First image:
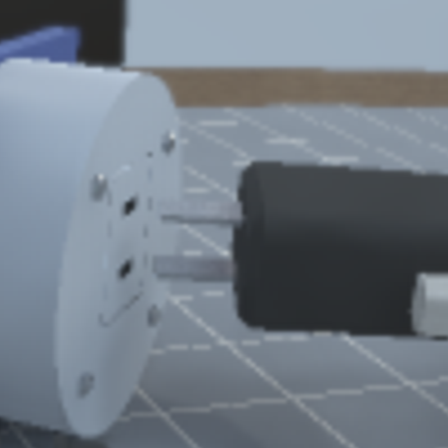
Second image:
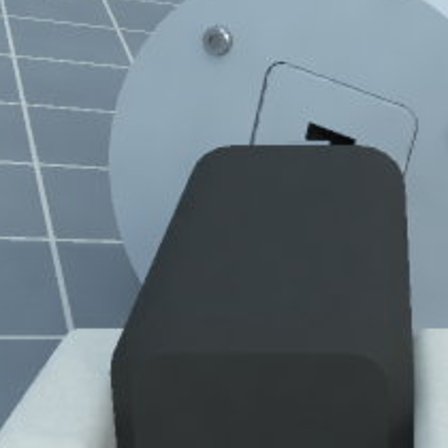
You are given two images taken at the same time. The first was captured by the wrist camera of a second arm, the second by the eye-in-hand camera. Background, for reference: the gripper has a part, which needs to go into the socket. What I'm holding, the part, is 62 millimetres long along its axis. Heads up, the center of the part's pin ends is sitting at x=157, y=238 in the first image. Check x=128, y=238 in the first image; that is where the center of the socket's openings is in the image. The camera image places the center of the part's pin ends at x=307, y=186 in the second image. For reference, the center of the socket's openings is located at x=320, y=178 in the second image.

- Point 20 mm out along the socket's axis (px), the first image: x=228, y=256
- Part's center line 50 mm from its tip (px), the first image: x=413, y=253
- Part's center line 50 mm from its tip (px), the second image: x=275, y=384
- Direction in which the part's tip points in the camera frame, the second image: [0.00, -0.31, 0.95]
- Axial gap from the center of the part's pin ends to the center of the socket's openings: 5.7 mm
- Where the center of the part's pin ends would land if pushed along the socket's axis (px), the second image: x=323, y=174
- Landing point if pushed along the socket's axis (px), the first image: x=128, y=233
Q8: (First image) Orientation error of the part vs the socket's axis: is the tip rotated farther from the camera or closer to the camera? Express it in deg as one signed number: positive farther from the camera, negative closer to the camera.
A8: -19
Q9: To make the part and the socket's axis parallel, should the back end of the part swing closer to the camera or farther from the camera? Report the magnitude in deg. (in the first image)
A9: Closer, 19°
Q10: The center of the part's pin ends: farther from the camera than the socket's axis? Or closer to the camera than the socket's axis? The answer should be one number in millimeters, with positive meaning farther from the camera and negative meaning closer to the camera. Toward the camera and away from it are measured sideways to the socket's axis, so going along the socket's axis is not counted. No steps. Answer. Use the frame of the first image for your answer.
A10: +0.1
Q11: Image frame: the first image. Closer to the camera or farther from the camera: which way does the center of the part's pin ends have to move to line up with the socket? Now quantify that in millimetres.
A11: Closer, 0.1 mm
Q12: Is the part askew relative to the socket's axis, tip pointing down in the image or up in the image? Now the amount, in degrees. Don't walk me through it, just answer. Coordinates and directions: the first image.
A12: Down, 7°
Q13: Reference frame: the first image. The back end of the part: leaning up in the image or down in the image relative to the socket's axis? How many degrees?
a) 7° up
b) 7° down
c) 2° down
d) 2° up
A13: a
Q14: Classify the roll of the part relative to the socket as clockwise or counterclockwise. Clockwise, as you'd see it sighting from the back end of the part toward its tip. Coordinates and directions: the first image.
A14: Counterclockwise
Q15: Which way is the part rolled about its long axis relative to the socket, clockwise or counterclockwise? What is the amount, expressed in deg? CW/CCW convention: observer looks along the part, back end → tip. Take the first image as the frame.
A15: Counterclockwise, 14°
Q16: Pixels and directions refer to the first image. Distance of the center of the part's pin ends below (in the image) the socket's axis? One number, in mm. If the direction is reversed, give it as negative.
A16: -0.8
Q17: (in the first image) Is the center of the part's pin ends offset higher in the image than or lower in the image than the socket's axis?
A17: Higher
